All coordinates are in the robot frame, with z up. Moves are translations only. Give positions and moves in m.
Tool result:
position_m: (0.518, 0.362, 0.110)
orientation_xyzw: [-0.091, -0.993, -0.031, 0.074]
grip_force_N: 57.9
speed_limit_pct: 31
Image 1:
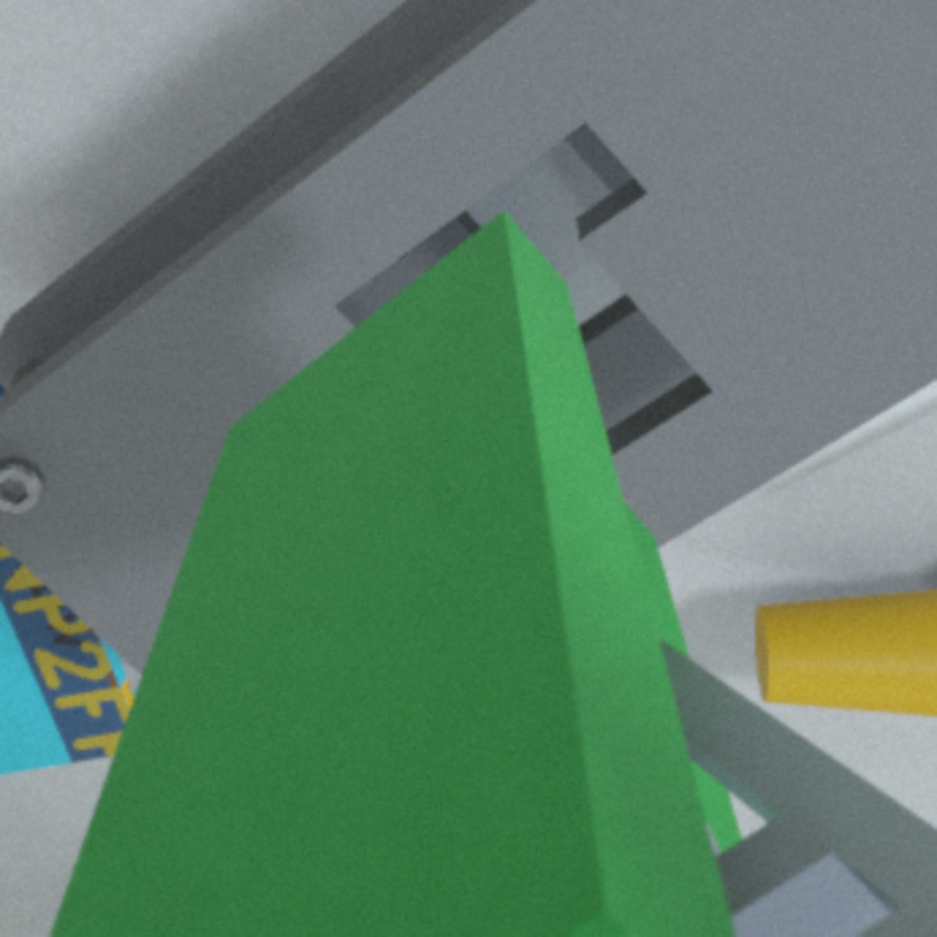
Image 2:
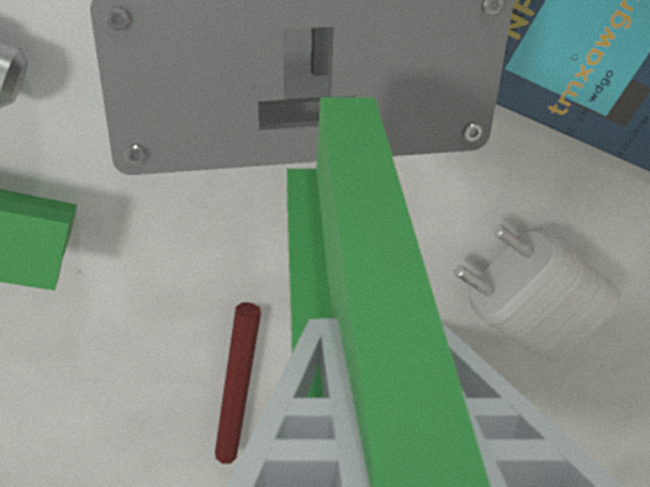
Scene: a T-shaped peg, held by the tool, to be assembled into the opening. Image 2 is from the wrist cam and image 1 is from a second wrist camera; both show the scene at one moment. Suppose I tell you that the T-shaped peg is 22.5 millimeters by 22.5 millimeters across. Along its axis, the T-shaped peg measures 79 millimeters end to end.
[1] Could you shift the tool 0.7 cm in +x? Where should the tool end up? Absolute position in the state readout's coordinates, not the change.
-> (0.525, 0.362, 0.110)
